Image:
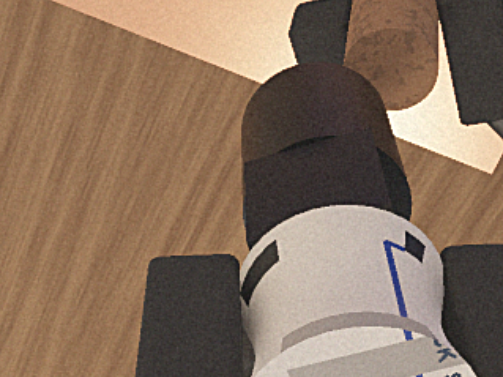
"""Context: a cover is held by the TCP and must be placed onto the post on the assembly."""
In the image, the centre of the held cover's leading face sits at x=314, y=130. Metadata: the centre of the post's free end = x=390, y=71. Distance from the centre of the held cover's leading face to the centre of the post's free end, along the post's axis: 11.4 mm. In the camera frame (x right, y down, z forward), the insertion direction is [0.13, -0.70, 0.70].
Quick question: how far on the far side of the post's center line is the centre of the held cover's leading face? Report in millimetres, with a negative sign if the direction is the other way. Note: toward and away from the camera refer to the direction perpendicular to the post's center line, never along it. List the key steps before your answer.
Leading end at x=314, y=130, post at x=390, y=71
Gap along the axis ≈ 11.4 mm
Pushed straight on, it lands at x=322, y=84
Its miss has a component of 20.8 px farther from the camera
Scale that way ≈ 6.08 px/mm
Offset = 20.8 / 6.08 = 3.4 mm
Final answer: 3.4
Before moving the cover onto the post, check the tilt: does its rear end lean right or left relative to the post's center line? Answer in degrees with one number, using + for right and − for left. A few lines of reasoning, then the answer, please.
Leading end at x=314, y=130
30 mm back along its center line: x=333, y=253
If it were straight, that would be at x=289, y=283
The difference has a component of 41.3 px right
At about 8.86 px/mm, that's 41.3 / 8.86 = 4.7 mm
Its rear end leans asin(4.7 / 30) = 9° that way, so its leading end points left
Final answer: 9
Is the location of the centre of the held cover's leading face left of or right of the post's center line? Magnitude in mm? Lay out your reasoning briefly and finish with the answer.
Leading end at x=314, y=130, post at x=390, y=71
Gap along the axis ≈ 11.4 mm
Pushed straight on, it lands at x=322, y=84
Its miss has a component of 66.0 px left
Scale that way ≈ 7.01 px/mm
Offset = 66.0 / 7.01 = 9.4 mm
Final answer: 9.4 mm left
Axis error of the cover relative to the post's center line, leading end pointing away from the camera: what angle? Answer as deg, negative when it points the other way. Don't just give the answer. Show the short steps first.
Leading end at x=314, y=130
30 mm back along its center line: x=333, y=253
If it were straight, that would be at x=289, y=283
The difference has a component of 30.4 px closer to the camera
At about 6.42 px/mm, that's 30.4 / 6.42 = 4.7 mm
Its rear end leans asin(4.7 / 30) = 9° that way, so its leading end points farther from the camera
Final answer: 9
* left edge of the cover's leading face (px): x=241, y=127
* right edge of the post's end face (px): x=437, y=76
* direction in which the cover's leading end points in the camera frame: [-0.03, -0.60, 0.80]
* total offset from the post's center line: 10.0 mm
